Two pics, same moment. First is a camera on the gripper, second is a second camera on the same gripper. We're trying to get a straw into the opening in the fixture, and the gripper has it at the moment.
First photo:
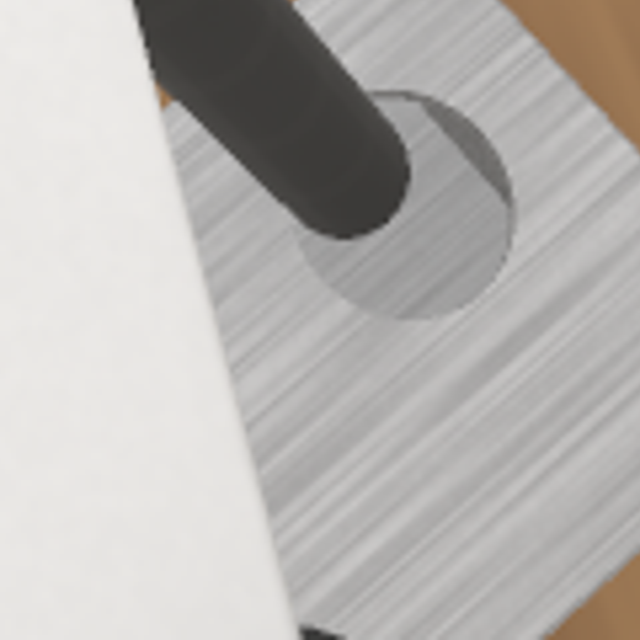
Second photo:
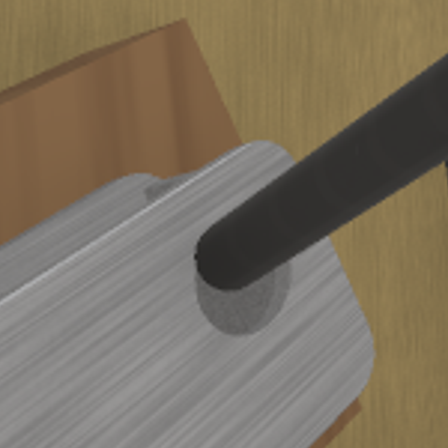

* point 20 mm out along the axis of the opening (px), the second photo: x=341, y=254
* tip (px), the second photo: x=231, y=255
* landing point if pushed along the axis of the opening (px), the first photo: x=341, y=174
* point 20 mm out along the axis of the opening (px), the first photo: x=421, y=158
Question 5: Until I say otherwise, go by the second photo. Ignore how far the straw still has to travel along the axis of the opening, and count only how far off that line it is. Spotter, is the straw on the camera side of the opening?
Yes
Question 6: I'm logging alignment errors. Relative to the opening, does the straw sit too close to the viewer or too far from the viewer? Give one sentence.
It sits too close to the viewer.
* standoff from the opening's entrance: 1.8 mm
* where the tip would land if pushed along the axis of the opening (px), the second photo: x=222, y=256
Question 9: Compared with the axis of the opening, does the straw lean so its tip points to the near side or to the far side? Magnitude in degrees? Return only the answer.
15° to the far side
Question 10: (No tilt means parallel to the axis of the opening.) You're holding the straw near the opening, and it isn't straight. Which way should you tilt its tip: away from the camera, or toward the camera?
toward
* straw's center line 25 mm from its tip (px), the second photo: x=309, y=201
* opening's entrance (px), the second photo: x=245, y=274
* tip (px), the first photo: x=343, y=170
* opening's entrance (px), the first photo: x=400, y=202
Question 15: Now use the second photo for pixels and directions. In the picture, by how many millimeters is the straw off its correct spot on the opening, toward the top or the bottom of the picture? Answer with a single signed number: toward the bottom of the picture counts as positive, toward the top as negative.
-3.2 mm
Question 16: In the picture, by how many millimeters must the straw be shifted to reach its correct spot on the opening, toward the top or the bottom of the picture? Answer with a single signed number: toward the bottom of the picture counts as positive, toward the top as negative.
+3.2 mm
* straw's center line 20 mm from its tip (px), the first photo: x=272, y=93
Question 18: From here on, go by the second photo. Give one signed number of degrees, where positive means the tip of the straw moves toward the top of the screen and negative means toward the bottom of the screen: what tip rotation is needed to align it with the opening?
11
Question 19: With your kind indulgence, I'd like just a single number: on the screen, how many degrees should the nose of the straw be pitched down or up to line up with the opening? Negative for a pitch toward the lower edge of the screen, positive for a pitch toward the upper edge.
+11°
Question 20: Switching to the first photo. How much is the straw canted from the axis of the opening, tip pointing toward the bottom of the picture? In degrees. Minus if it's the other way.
7
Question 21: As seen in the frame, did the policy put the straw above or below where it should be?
Above
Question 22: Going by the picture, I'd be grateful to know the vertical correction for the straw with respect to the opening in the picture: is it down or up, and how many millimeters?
Down, 2.2 mm
